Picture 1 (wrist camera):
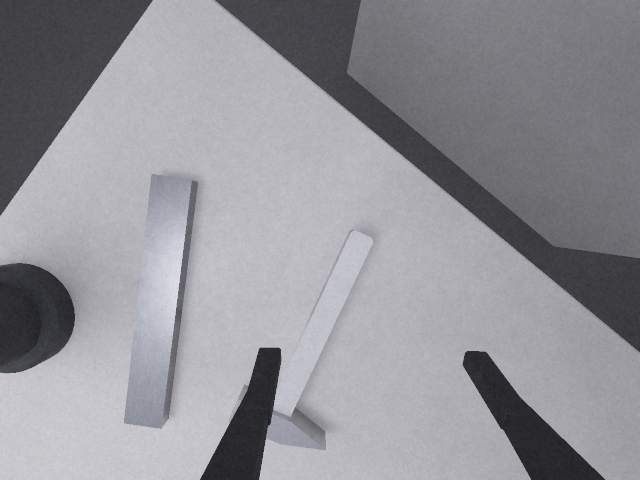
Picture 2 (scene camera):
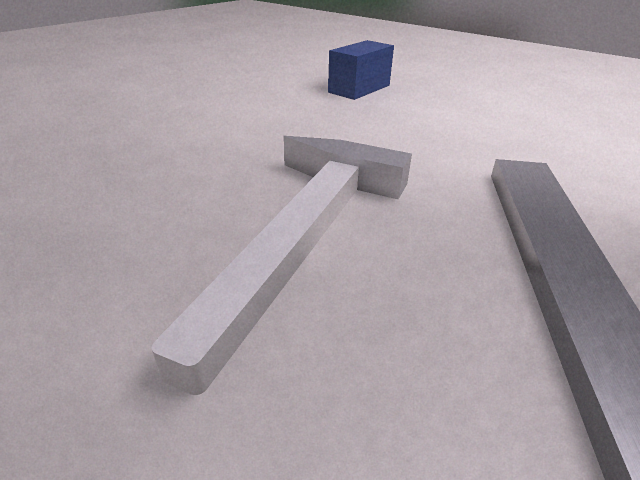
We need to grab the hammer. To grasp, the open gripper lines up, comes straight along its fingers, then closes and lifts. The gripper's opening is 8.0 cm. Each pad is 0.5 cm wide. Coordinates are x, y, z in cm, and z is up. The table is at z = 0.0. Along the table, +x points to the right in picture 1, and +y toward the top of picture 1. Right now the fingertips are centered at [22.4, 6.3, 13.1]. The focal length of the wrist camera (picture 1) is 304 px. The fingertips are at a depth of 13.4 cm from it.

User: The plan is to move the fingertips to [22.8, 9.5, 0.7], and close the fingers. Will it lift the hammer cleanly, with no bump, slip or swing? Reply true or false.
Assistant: false

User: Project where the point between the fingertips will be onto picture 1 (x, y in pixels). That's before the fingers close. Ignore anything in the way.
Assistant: [351, 250]

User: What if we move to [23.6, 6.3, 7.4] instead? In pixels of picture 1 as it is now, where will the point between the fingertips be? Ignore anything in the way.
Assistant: [375, 313]

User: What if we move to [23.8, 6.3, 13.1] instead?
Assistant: [403, 356]

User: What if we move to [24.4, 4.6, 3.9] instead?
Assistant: [376, 321]

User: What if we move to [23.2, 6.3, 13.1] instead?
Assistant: [391, 356]

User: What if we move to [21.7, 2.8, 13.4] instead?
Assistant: [355, 436]

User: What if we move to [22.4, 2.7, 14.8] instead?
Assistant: [378, 462]

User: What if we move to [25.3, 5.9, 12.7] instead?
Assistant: [432, 359]

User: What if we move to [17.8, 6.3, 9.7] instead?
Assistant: [278, 327]
